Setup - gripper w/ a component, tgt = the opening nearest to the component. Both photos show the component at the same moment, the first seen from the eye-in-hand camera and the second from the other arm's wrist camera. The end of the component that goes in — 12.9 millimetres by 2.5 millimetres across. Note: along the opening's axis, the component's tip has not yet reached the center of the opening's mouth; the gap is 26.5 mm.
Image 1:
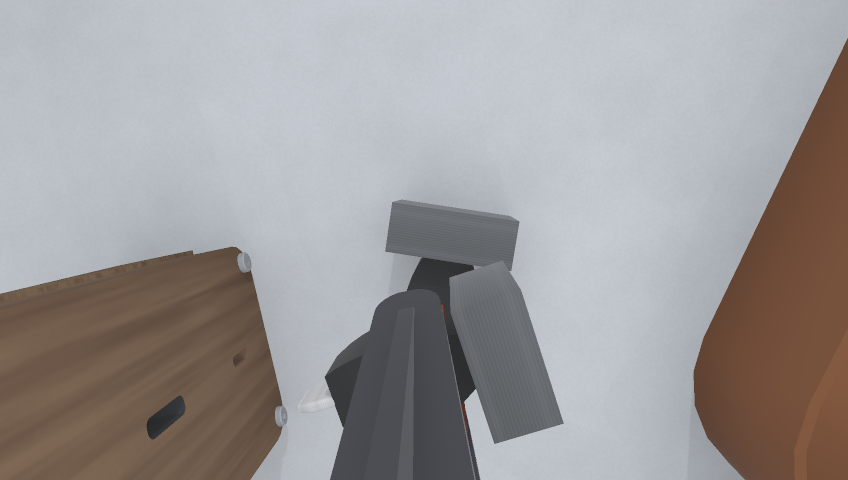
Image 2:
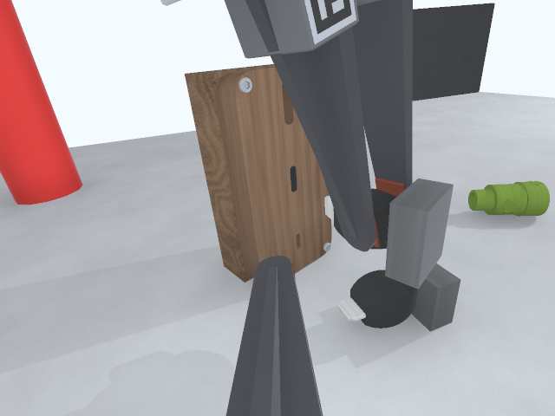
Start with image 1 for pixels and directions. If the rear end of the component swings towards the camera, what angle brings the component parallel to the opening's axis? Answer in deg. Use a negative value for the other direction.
-2
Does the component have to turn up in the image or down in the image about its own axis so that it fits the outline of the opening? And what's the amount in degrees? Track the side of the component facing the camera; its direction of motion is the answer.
Up, 1°
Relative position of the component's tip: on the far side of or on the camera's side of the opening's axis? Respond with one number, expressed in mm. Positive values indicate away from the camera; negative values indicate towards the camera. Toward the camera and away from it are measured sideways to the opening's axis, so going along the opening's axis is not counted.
7.3
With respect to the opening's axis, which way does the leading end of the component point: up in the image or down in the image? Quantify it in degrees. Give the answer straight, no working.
Down, 6°
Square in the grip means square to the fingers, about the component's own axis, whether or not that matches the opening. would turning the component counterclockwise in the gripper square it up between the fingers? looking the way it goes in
yes
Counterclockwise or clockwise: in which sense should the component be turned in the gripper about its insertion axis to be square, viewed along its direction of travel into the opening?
Counterclockwise
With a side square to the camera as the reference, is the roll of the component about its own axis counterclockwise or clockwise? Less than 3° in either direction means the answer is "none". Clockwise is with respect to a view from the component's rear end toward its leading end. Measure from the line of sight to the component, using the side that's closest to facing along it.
Counterclockwise
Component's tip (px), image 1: [304, 400]
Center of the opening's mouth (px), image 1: [167, 416]
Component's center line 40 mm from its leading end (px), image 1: [483, 345]
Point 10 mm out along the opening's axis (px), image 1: [213, 407]
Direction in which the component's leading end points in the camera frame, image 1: [-0.95, 0.31, 0.08]
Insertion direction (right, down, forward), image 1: [-0.98, 0.20, 0.07]
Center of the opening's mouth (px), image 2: [293, 179]
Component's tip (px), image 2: [326, 205]
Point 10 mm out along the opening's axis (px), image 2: [306, 183]
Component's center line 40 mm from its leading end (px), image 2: [409, 229]
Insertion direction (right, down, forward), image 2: [-0.65, -0.27, 0.71]
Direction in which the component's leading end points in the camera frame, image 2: [-0.73, -0.24, 0.64]
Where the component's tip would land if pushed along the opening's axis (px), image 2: [288, 192]
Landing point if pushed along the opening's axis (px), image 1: [186, 422]
